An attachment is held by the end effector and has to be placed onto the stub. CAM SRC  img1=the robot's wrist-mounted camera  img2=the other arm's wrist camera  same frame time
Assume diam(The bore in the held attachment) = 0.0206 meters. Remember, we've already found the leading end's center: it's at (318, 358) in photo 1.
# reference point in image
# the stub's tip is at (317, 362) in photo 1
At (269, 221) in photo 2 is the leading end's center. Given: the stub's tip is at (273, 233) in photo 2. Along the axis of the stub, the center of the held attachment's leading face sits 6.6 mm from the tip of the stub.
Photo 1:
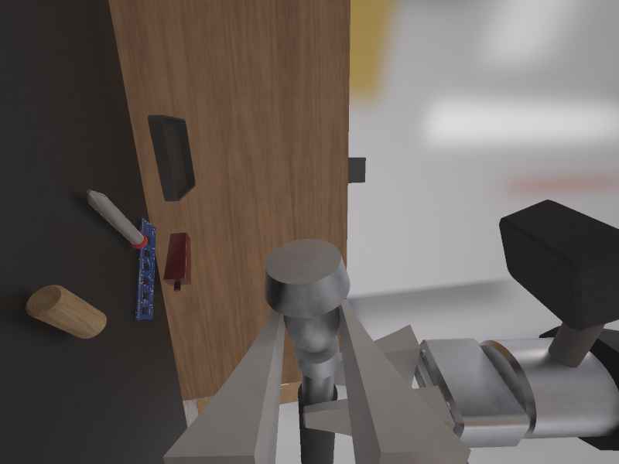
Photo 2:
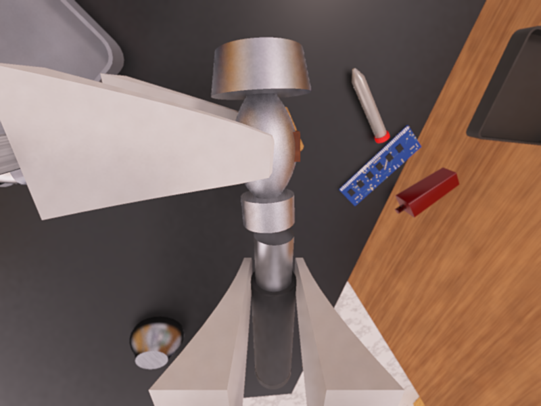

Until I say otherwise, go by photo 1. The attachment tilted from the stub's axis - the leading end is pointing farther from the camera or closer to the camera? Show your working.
Leading end at (318, 358)
50 mm back along its center line: (307, 290)
If it were straight, that would be at (319, 286)
The difference has a component of 3.9 px closer to the camera
At about 1.4 px/mm, that's 3.9 / 1.4 = 2.8 mm
Its back end leans asin(2.8 / 50) = 3° that way, so its leading end points farther from the camera
Answer: Farther
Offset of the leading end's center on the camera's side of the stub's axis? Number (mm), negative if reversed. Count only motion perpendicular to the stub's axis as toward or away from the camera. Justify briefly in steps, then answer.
Photo 1: leading end at (318, 358), stub at (317, 362)
Photo 2: leading end at (269, 221), stub at (273, 233)
Let g be the gap along the axis, d the offset away from photo 1's camera, and s the offset to the right in photo 1
s ≈ 0.2 mm
In photo 1 it looks 2.1 mm out along the axis: 0.6 g + 0.8 d = 2.1
In photo 2 it looks 5.4 mm out along the axis: 0.84 g - 0.02 d - 0.54 s = 5.4
Solving: g = 6.5 mm, d = -2.3 mm
Answer: 2.3
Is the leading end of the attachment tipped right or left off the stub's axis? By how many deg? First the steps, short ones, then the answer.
Leading end at (318, 358)
50 mm back along its center line: (307, 290)
If it were straight, that would be at (319, 286)
The difference has a component of 10.9 px left
At about 2.19 px/mm, that's 10.9 / 2.19 = 5.0 mm
Its back end leans asin(5.0 / 50) = 6° that way, so its leading end points right
Answer: 6° right
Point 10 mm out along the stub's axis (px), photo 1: (318, 350)
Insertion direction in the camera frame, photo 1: [0.01, 0.88, 0.48]
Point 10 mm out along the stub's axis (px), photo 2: (274, 215)
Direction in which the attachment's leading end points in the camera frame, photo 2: [0.05, 0.93, 0.36]
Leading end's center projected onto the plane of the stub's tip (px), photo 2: (269, 233)
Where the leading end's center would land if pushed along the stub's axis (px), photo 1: (318, 366)
